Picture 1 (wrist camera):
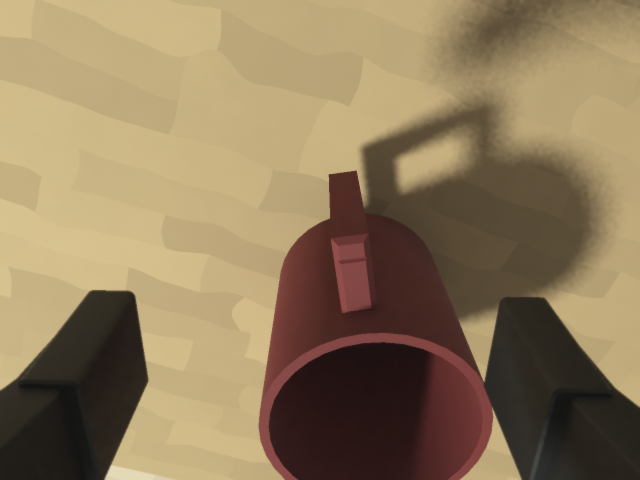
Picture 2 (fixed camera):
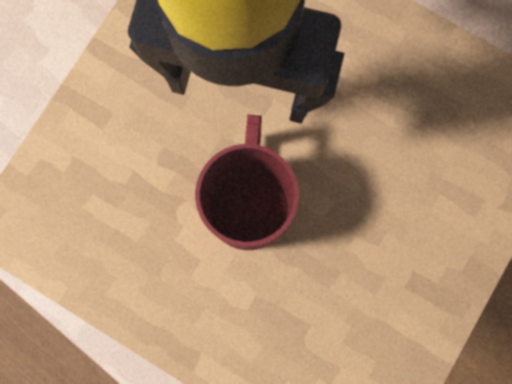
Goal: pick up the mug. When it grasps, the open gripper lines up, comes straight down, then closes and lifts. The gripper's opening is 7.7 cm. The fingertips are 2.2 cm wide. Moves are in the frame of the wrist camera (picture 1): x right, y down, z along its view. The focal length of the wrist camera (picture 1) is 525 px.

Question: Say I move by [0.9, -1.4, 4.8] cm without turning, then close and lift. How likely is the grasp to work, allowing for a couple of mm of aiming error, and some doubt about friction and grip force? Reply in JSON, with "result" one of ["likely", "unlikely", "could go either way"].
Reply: {"result": "unlikely"}

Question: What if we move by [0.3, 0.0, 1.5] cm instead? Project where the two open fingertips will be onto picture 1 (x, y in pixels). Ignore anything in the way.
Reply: [176, 327] and [485, 332]
